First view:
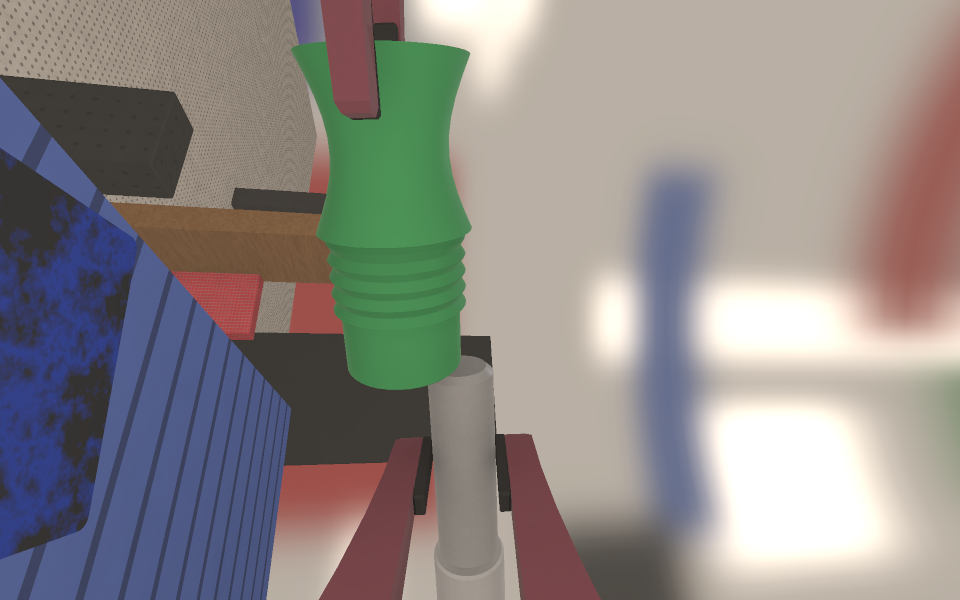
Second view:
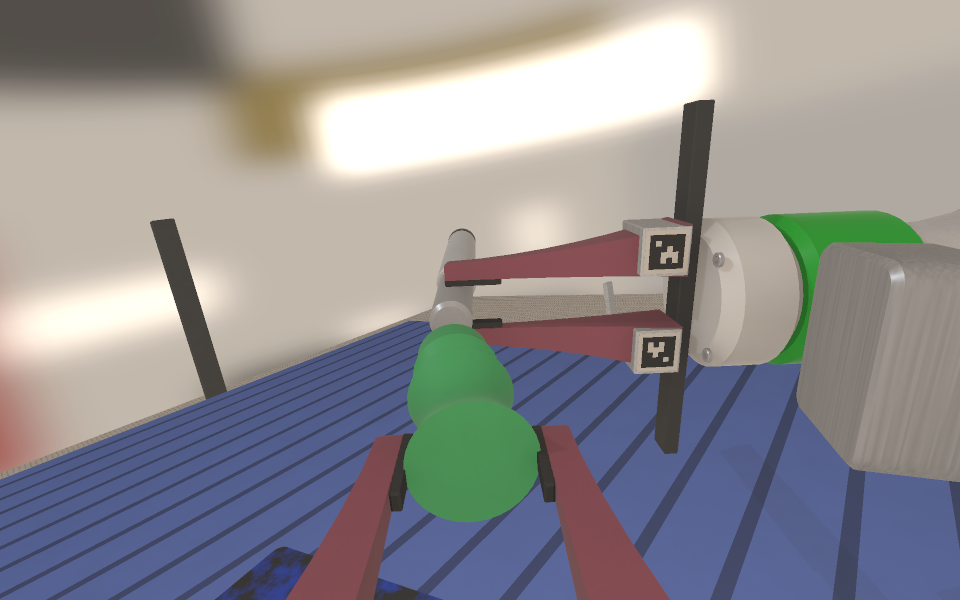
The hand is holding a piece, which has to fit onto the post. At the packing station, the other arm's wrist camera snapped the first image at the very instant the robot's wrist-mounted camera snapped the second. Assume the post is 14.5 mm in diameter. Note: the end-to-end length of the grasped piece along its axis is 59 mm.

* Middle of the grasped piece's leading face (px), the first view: (405, 360)
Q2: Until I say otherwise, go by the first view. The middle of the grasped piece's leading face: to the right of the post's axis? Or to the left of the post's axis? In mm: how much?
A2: Left, 11.7 mm
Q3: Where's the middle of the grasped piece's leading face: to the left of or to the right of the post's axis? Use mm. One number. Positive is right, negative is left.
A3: -11.7
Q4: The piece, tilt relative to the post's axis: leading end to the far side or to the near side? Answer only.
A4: Far side
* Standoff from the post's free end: 2.0 mm
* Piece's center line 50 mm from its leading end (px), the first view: (387, 109)
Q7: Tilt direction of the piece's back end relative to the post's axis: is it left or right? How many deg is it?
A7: Right, 1°
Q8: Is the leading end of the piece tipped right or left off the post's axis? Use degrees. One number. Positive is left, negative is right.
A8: 1
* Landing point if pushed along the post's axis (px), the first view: (406, 368)
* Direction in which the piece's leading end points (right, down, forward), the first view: [0.00, 0.93, 0.37]
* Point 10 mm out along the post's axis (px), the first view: (457, 322)
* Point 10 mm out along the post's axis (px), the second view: (449, 334)
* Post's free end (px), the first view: (459, 365)
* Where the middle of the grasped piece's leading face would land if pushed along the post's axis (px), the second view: (454, 355)
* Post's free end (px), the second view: (450, 322)
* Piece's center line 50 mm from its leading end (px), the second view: (469, 441)
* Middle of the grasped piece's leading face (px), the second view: (453, 357)
